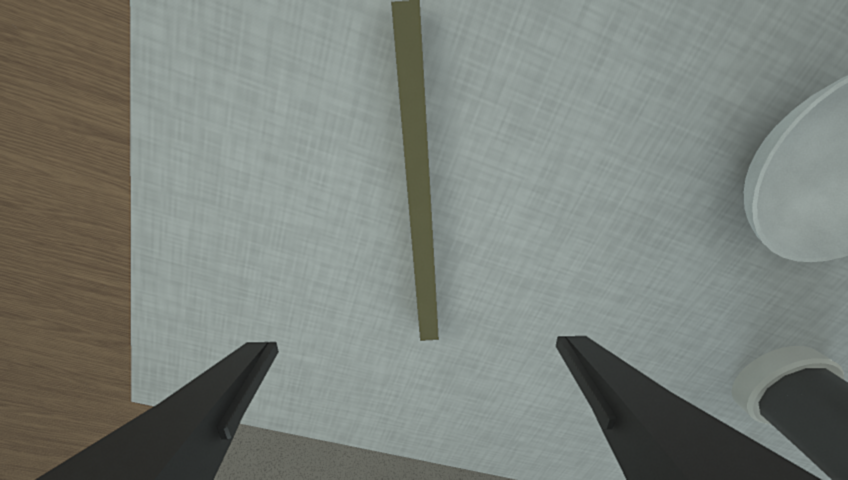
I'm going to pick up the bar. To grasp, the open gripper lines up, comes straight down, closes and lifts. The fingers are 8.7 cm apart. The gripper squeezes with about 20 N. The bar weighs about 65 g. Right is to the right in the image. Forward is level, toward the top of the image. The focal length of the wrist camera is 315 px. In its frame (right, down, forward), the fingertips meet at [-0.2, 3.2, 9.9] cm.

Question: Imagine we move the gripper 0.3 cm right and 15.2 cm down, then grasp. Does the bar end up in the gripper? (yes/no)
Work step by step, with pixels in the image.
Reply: Open fingertips: [362, 205] and [477, 204]
Their height above the table: 0.7 cm
Way in: clear.
The fingers overlap it by 1.1 cm from their tips.
Width at the pads: 1.6 cm
Once gripped, the pads press on it head-on.
Weight: about 65 g
Center of mass: [419, 202], 0.2 cm horizontally from the middle of where it's gripped
The pads can hold that.
Answer: yes
